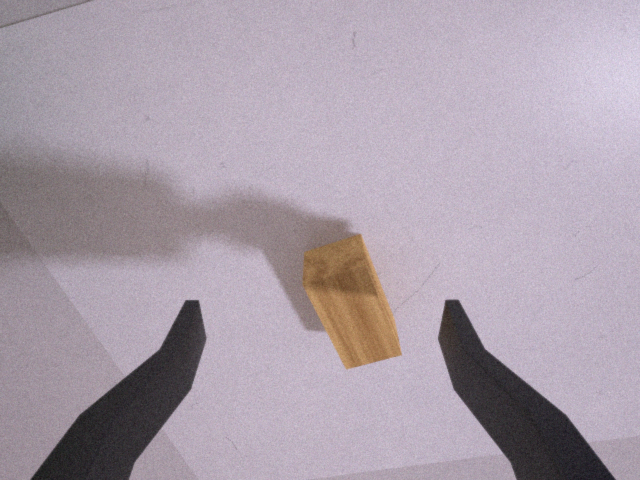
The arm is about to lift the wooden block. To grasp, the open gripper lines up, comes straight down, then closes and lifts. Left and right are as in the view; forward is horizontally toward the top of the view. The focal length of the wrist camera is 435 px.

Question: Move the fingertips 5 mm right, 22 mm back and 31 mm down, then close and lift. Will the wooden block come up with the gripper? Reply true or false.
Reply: true

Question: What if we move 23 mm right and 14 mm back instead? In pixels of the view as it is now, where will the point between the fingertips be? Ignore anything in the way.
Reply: (380, 347)

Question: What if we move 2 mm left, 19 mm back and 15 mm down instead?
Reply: (317, 329)

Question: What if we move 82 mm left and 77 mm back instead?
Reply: (144, 443)

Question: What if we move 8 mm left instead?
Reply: (301, 321)

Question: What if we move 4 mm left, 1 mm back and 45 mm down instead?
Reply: (313, 253)

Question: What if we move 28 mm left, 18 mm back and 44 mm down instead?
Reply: (263, 284)

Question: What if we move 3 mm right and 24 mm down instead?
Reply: (329, 280)
